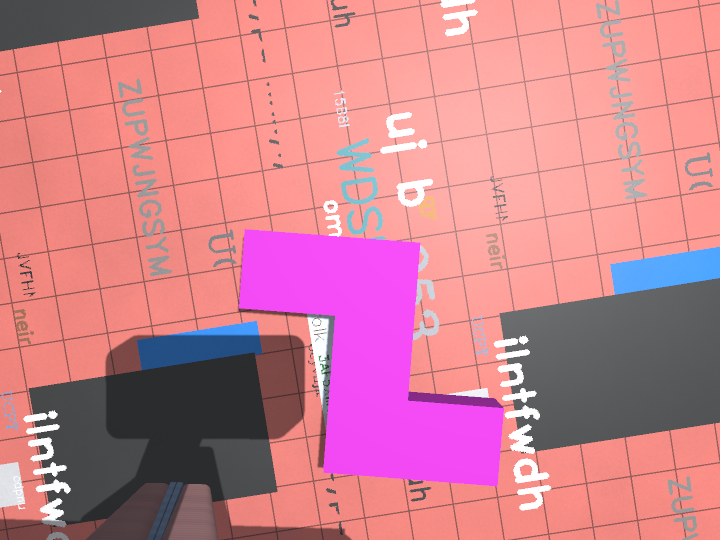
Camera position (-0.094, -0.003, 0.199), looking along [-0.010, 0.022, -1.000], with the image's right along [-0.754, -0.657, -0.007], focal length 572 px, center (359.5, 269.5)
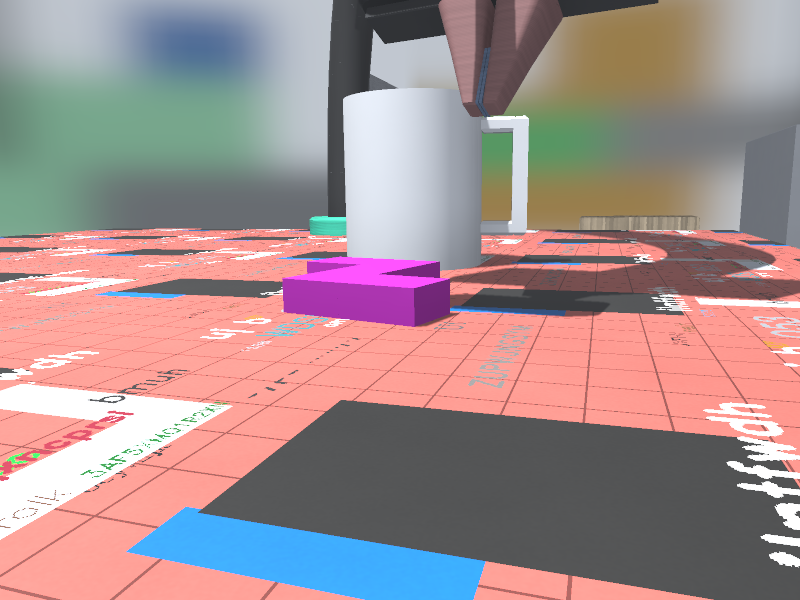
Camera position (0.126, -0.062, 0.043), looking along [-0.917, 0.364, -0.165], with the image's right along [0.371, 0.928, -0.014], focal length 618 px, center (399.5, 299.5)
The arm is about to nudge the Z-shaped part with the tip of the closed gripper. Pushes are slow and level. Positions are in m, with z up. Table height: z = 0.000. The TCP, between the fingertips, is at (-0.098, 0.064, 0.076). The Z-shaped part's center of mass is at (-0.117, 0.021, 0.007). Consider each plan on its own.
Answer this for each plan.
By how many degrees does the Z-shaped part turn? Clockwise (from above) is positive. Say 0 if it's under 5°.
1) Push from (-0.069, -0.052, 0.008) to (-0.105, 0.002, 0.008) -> 0
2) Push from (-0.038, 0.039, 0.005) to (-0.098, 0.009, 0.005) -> 16
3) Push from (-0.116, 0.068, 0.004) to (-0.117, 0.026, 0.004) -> -23
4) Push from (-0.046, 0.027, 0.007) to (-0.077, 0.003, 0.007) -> 19
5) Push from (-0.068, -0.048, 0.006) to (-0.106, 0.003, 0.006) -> 0
